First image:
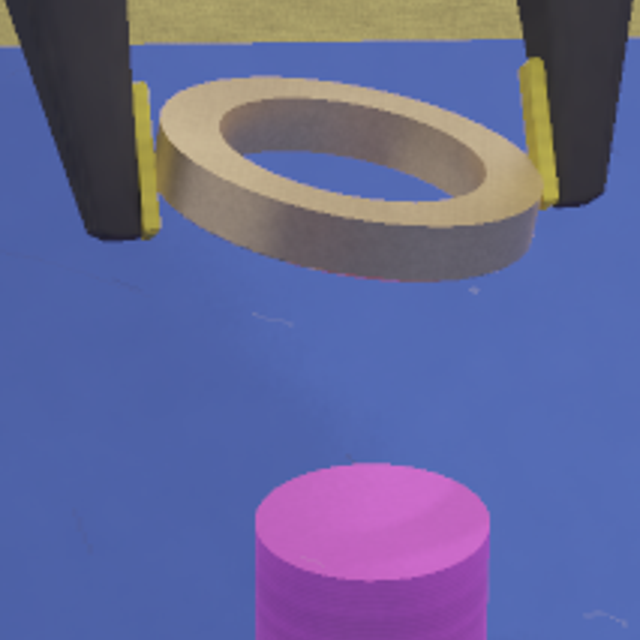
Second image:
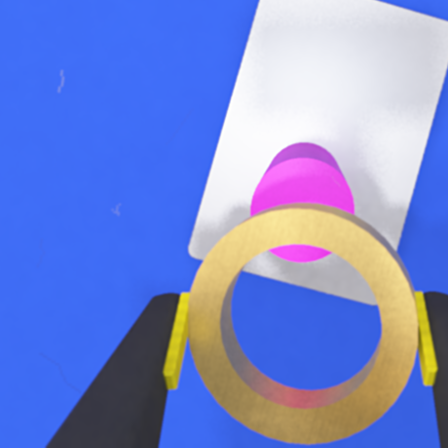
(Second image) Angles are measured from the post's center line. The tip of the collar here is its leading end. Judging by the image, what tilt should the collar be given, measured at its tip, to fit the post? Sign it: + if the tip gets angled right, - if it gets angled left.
-10°
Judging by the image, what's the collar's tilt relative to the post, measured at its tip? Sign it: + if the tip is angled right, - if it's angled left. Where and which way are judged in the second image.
10°
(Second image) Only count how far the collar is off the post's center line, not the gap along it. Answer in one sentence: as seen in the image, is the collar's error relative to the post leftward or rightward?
Its error is rightward.
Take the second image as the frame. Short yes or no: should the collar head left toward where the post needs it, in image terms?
Yes
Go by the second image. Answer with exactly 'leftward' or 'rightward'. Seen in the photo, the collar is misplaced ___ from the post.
rightward
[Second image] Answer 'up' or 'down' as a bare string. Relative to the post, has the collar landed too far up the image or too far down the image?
down
